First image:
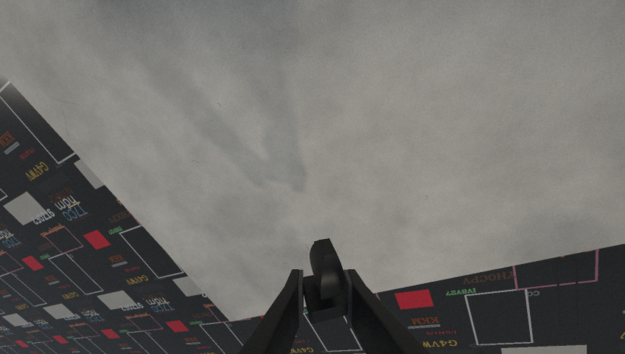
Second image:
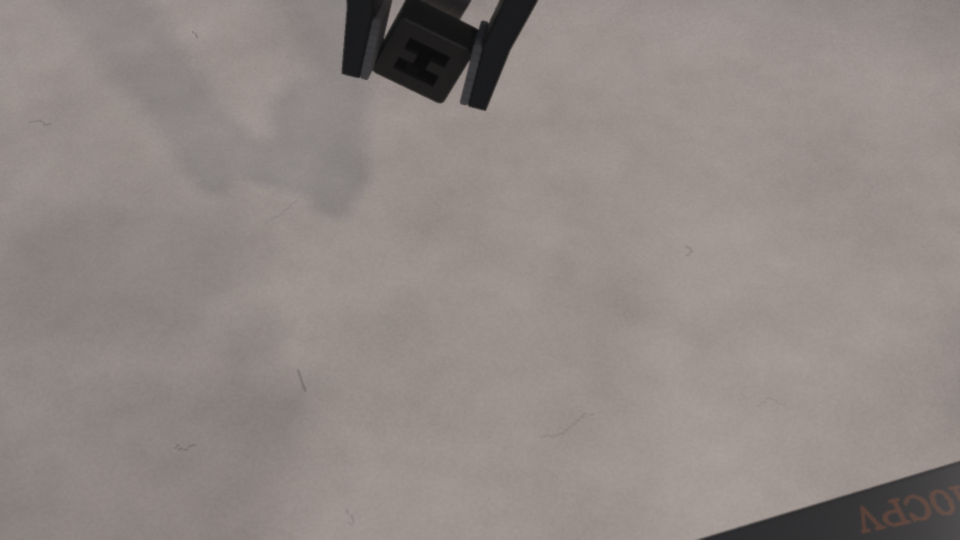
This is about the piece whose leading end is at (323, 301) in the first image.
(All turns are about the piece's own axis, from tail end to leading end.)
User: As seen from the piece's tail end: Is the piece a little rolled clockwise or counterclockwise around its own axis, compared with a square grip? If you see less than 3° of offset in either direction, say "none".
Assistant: counterclockwise

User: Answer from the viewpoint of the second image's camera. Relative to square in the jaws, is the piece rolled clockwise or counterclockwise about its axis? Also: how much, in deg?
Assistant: clockwise, 14°
